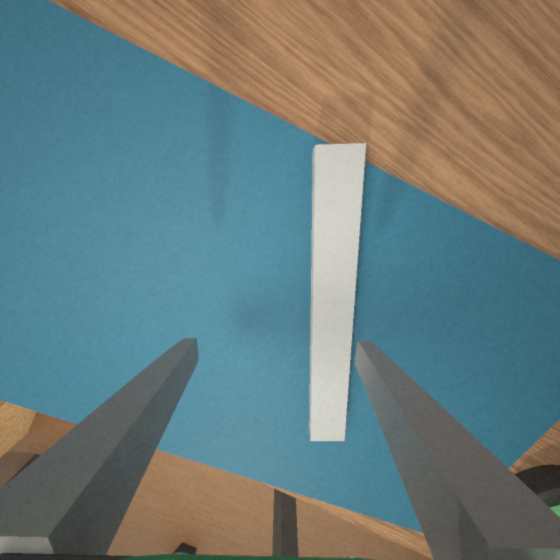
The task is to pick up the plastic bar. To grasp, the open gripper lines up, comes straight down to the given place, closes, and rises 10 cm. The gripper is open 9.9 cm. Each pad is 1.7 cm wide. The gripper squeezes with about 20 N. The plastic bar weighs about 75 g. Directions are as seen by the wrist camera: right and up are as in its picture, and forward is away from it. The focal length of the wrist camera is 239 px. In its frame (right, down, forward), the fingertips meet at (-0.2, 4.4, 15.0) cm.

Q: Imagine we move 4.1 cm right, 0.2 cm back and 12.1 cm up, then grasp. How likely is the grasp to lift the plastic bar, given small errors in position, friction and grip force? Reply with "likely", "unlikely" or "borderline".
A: likely

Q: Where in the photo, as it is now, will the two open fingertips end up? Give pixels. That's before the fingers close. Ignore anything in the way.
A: (263, 153) and (424, 156)

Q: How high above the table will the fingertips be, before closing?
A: 0.5 cm

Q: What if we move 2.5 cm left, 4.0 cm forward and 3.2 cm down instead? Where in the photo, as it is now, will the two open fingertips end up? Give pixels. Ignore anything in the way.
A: (183, 374) and (308, 376)

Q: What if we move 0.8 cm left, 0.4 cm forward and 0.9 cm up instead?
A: (188, 332) and (341, 335)

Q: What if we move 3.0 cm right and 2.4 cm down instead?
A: (246, 386) and (404, 389)

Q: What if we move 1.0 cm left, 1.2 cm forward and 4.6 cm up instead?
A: (189, 275) and (336, 278)

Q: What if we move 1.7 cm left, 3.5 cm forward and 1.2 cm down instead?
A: (191, 350) and (318, 353)

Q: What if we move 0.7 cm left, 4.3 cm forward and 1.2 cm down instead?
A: (208, 348) and (330, 350)
